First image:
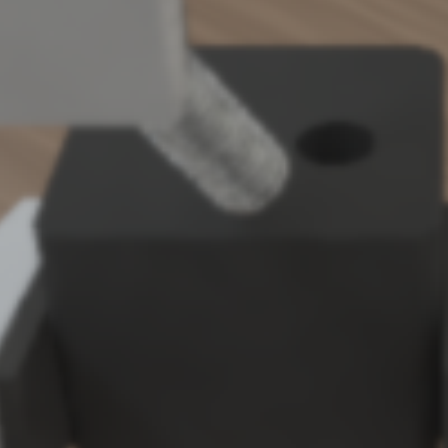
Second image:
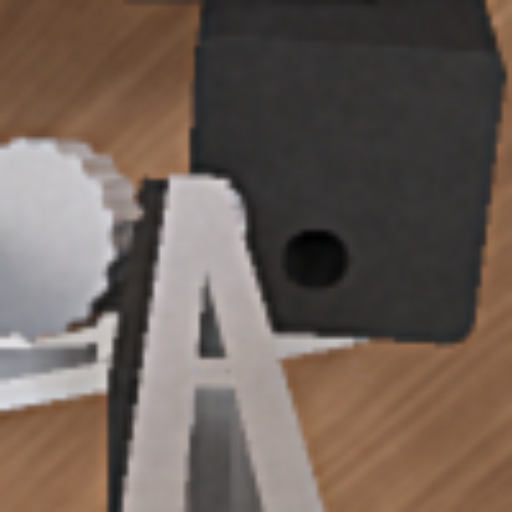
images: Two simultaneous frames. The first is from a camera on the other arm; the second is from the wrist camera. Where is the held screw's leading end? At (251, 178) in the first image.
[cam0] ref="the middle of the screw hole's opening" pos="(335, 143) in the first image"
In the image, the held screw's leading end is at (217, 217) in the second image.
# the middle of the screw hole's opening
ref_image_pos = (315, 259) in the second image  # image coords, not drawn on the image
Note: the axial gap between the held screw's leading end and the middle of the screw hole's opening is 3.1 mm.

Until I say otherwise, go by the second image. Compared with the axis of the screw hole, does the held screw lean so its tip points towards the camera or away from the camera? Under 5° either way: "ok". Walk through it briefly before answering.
Tip at (217, 217)
30 mm back along its center line: (59, 236)
If it were straight, that would be at (202, 406)
The difference has a component of 134.6 px towards the camera
At about 11.74 px/mm, that's 134.6 / 11.74 = 11.5 mm
Its tail end leans asin(11.5 / 30) = 23° that way, so its tip points away from the camera
Final answer: Away
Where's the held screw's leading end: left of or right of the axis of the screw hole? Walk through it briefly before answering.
Tip at (217, 217), screw hole at (315, 259)
Gap along the axis ≈ 3.1 mm
Pushed straight in, it lands at (218, 201)
Its miss has a component of 98.5 px left
Scale that way ≈ 10.92 px/mm
Offset = 98.5 / 10.92 = 9.0 mm
Final answer: Left
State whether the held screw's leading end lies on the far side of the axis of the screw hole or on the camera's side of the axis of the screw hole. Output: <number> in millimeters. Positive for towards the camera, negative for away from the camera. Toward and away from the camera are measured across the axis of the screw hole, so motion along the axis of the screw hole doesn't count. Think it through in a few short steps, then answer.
The second image: tip at (217, 217), screw hole at (315, 259)
The first image: tip at (251, 178), screw hole at (335, 143)
Let g be the gap along the axis, d the offset away from the second image's camera, and s the offset to the right in the second image
s ≈ -9.0 mm
In the second image it looks -3.9 mm out along the axis: 0.48 g + 0.87 d + 0.05 s = -3.9
In the first image it looks -2.3 mm out along the axis: 0.83 g - 0.03 d + 0.55 s = -2.3
Solving: g = 3.0 mm, d = -5.6 mm
Final answer: 5.6
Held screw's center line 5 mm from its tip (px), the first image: (217, 144)
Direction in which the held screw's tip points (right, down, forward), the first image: [0.37, 0.50, 0.78]
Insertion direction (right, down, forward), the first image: [0.00, 0.83, 0.55]
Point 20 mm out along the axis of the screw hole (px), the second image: (318, 378)
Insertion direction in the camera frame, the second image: [0.02, -0.38, 0.93]
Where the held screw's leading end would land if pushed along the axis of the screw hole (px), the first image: (254, 213)
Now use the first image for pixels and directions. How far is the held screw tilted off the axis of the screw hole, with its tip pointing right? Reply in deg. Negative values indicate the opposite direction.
24
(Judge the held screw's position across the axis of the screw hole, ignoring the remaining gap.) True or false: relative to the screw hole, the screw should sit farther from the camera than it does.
True
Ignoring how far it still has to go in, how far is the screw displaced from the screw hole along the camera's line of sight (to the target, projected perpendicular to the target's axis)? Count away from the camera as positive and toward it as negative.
-8.5 mm
